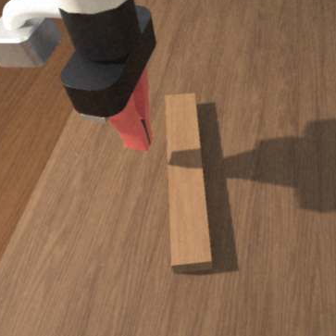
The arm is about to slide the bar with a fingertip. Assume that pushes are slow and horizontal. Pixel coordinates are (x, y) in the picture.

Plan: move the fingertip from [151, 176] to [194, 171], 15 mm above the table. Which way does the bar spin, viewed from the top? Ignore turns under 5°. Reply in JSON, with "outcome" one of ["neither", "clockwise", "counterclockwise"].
{"outcome": "counterclockwise"}
